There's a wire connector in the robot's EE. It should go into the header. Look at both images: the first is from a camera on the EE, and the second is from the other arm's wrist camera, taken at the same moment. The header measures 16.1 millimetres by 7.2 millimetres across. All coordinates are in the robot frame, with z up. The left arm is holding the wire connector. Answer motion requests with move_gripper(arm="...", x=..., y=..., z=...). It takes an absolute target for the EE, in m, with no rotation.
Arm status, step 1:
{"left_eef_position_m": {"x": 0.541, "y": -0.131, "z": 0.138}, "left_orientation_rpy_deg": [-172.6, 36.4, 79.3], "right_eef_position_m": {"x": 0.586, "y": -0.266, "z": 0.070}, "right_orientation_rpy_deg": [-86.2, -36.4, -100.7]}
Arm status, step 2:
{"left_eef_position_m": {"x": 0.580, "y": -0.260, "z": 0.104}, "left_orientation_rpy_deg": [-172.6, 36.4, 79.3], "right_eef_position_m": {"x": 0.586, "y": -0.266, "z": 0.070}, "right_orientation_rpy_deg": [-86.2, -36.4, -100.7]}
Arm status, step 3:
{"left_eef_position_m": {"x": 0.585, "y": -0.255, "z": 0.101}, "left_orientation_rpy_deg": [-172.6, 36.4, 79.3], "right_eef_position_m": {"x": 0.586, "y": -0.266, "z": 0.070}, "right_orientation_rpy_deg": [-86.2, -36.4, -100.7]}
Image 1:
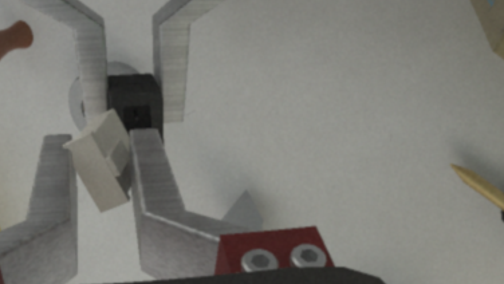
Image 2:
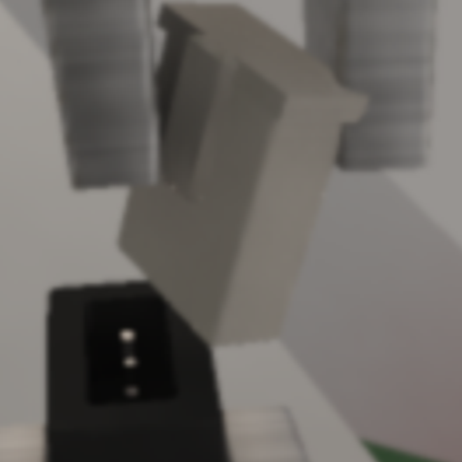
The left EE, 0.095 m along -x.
move_gripper(arm="left", x=0.490, y=-0.255, z=0.101)
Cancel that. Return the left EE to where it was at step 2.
move_gripper(arm="left", x=0.580, y=-0.260, z=0.104)
